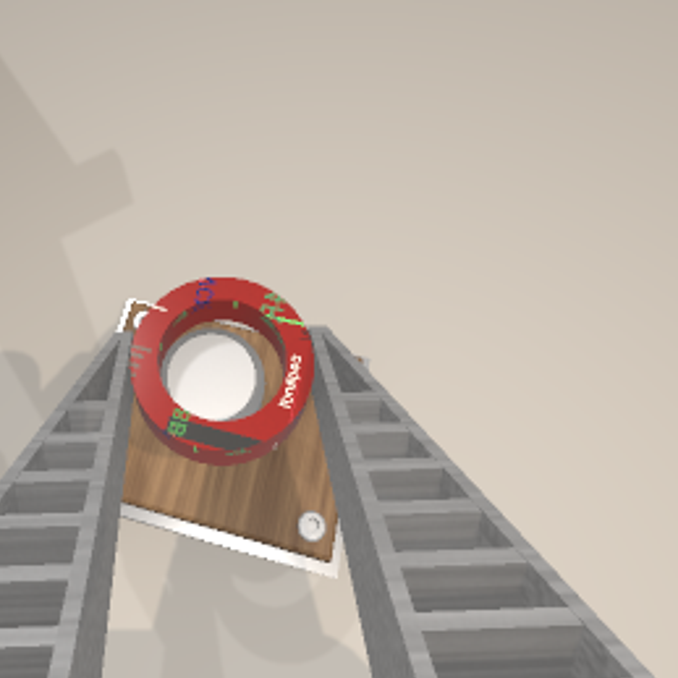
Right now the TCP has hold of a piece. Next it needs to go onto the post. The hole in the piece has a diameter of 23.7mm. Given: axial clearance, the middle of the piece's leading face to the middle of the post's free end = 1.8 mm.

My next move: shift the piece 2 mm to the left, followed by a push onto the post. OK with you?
No. Tilt the piece's back end 6 deg nearer to the camera, pivoting on its leading end. Then make that move, and slide it straight on.
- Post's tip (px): (211, 376)
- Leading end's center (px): (221, 375)
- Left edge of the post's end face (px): (167, 376)
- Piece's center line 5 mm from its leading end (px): (222, 365)
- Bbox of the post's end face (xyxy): [167, 334, 255, 420]
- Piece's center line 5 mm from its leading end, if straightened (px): (221, 367)
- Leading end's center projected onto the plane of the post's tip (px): (221, 378)
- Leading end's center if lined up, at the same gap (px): (211, 373)
